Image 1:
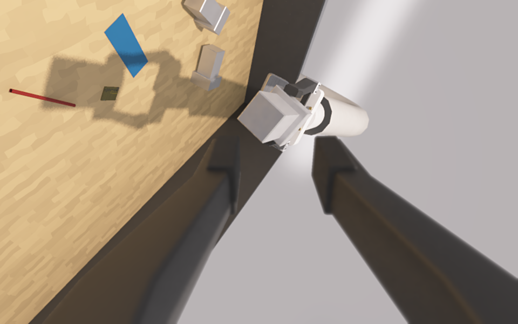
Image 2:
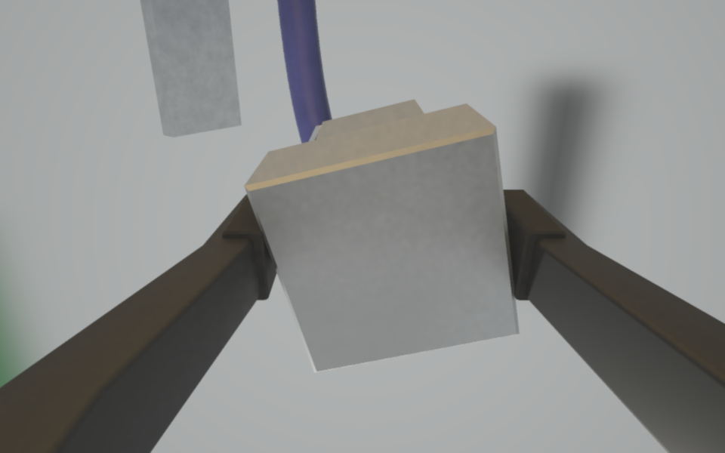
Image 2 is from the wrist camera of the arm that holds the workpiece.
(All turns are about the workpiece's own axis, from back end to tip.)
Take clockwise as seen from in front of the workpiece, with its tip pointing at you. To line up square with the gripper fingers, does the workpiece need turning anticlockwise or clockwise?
Anticlockwise
